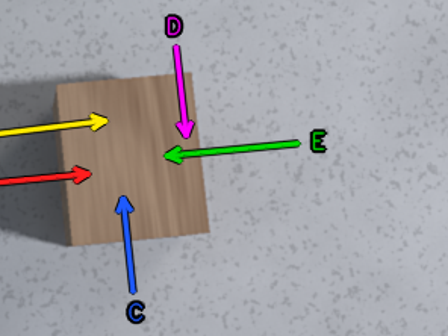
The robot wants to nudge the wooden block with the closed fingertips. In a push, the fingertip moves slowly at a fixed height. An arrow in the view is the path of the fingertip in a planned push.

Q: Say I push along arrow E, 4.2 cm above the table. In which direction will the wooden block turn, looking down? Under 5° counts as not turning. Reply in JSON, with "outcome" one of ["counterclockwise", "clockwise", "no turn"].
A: {"outcome": "no turn"}
